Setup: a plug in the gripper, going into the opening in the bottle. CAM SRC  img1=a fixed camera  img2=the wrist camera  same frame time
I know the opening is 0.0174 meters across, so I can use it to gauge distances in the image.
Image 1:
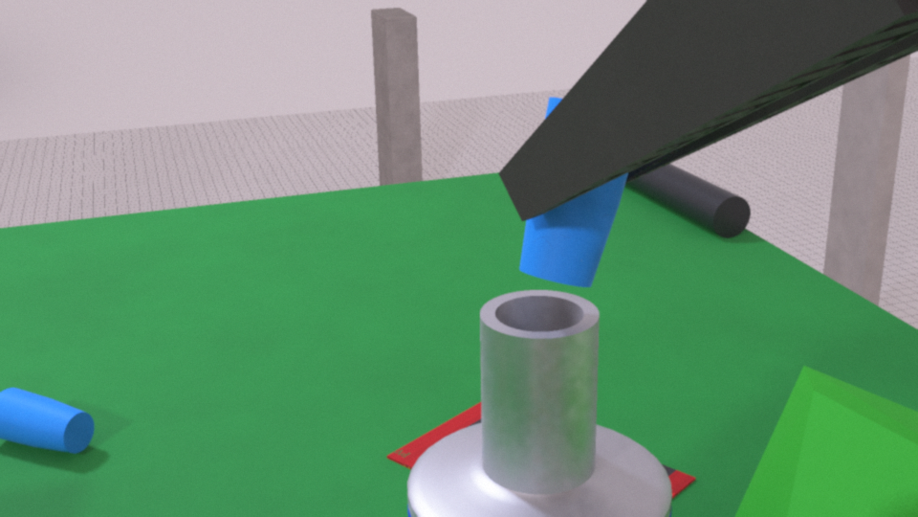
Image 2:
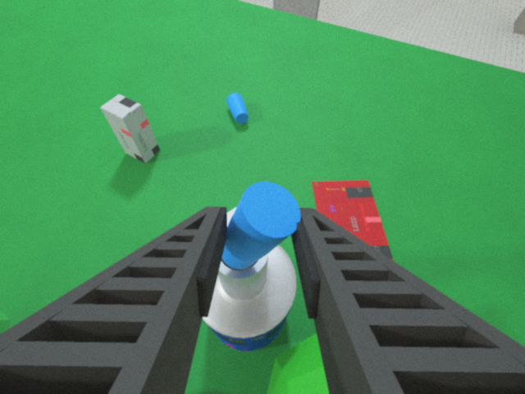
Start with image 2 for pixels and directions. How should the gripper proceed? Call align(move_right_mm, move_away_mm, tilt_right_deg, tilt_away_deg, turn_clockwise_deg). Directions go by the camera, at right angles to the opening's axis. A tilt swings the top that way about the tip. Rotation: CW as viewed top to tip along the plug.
align(0.8, 3.9, -20, 4, 0)
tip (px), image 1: (555, 277)
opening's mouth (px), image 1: (539, 313)
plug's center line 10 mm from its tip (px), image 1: (567, 226)
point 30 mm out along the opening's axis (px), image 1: (540, 165)
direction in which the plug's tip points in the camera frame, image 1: [-0.22, 0.97, 0.11]
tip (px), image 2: (238, 250)
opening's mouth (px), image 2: (240, 250)
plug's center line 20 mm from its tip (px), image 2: (256, 227)
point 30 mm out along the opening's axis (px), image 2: (235, 212)
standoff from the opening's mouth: 8.6 mm
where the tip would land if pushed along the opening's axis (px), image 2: (239, 259)
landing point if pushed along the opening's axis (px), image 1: (554, 318)

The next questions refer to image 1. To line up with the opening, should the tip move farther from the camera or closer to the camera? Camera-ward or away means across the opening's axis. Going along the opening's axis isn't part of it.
farther

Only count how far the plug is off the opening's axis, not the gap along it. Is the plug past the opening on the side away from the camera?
No

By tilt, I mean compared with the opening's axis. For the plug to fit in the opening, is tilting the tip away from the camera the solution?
Yes

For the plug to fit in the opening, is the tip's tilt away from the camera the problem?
No
